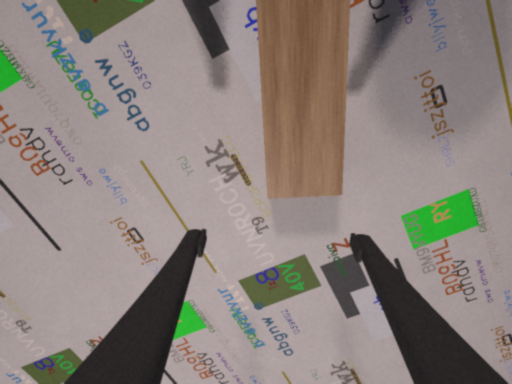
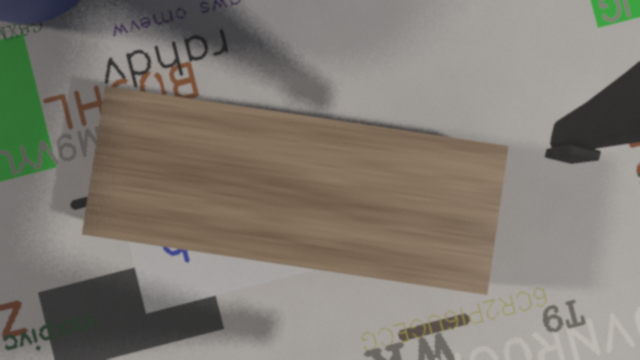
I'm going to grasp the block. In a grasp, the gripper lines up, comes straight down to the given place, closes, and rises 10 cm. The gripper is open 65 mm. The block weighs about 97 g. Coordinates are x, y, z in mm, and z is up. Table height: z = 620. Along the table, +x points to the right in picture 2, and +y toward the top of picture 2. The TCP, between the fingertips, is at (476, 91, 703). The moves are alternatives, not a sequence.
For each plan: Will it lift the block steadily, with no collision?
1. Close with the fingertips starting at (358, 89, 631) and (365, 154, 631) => No.
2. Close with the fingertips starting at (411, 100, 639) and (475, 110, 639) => No.
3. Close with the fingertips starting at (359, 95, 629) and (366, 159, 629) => No.
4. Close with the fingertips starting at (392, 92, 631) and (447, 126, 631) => No.
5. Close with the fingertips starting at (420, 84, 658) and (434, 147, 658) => No.
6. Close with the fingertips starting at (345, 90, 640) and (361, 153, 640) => No.
